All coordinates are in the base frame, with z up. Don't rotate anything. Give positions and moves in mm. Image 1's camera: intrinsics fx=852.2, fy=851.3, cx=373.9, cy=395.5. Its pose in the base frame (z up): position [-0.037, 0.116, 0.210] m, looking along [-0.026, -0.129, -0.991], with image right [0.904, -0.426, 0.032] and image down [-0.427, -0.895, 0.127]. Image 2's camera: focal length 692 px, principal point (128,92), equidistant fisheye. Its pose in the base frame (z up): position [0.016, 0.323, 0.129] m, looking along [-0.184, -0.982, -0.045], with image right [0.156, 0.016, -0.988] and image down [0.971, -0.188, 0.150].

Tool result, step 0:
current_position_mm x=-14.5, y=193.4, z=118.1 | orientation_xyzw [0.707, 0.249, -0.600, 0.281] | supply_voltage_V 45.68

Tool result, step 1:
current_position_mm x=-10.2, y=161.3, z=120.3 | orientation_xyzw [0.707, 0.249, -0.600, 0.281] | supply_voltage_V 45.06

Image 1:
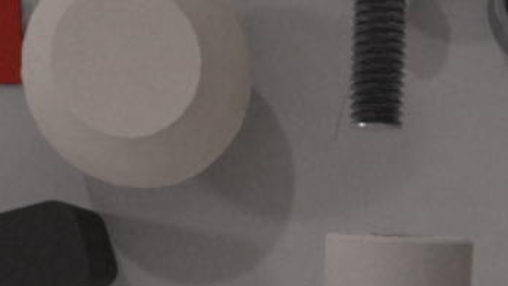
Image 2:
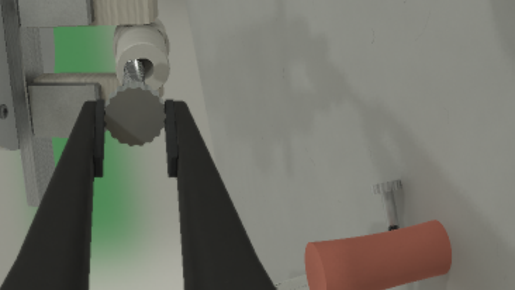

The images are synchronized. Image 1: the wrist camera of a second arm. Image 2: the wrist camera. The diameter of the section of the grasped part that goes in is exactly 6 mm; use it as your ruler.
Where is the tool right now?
x=-10.2, y=161.3, z=120.3
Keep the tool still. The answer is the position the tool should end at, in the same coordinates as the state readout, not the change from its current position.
x=-10.2, y=161.3, z=120.3
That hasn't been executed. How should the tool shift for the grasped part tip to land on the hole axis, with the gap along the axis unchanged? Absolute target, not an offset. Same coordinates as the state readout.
x=-7.2, y=160.0, z=117.8
